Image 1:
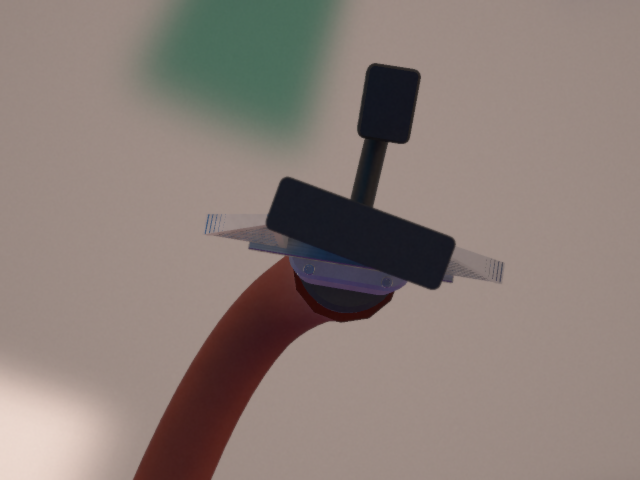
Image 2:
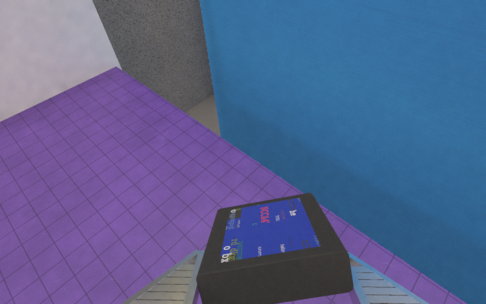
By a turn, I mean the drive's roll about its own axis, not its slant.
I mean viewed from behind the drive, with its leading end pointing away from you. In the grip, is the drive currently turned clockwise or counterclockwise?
Counterclockwise
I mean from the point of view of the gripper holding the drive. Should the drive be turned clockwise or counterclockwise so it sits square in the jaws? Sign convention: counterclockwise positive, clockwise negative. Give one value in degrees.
-11.0
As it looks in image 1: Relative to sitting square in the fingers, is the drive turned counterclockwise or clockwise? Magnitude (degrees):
Clockwise, 11.0°
